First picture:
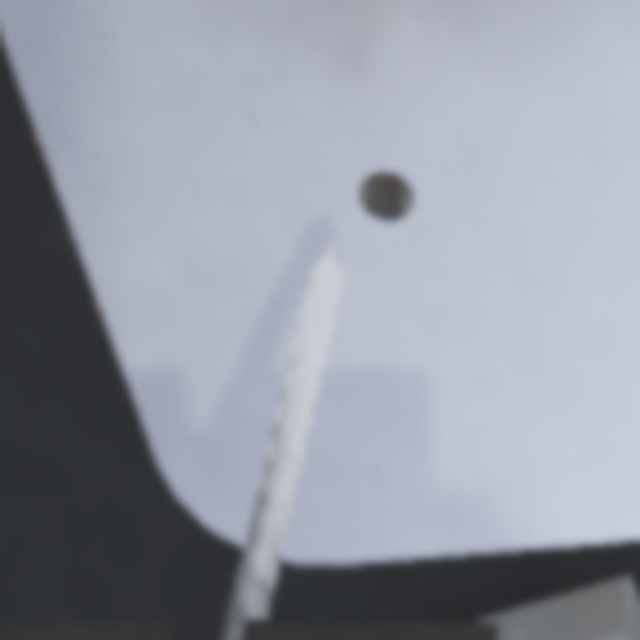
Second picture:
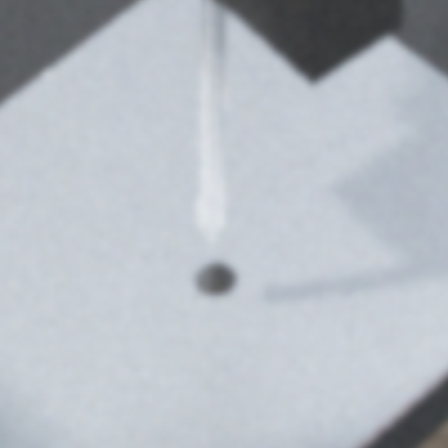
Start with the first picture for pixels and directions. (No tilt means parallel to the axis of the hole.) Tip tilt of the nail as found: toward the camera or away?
As found, the tip is tilted 3.4° toward the camera.
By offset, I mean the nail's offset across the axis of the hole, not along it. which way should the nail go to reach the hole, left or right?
right
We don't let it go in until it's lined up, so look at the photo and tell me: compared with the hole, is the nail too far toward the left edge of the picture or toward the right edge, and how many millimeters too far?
Toward the left edge, 3 mm
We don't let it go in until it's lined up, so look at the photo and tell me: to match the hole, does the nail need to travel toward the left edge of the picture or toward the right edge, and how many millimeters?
Toward the right edge, 3 mm
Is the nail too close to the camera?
Yes.
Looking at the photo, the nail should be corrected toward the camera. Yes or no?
No
